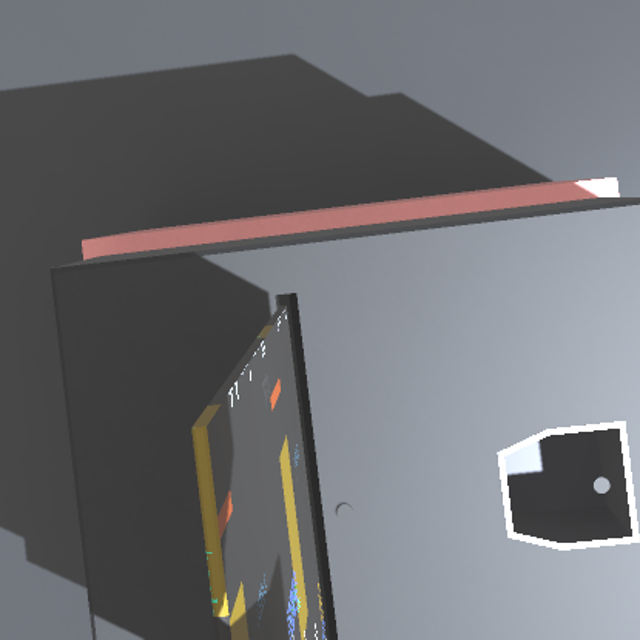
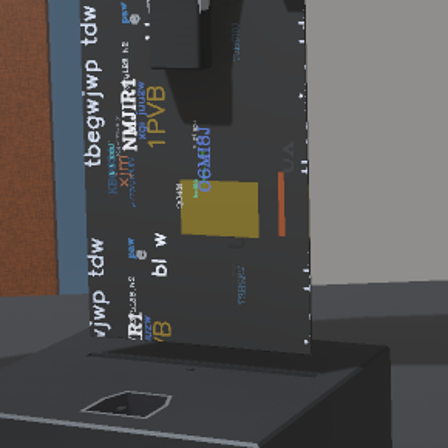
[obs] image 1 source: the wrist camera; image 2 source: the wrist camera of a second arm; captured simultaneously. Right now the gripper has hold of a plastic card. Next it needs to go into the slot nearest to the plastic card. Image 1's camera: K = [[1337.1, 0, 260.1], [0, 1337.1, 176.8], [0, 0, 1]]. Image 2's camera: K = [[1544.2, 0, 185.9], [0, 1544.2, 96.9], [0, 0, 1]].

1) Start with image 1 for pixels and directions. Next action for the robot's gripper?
It's lined up and straight, so slide it straight in.
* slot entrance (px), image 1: (312, 514)
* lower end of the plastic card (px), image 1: (309, 525)
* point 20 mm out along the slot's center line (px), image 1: (307, 557)
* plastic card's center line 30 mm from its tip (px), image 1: (297, 599)
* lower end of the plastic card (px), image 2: (197, 344)
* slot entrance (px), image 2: (198, 364)
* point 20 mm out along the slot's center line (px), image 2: (195, 275)
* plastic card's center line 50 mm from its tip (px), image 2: (191, 120)
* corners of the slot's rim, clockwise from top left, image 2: (85, 355), (91, 352), (318, 374), (314, 377)
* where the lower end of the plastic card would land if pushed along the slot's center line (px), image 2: (198, 364)
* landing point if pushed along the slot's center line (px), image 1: (310, 516)
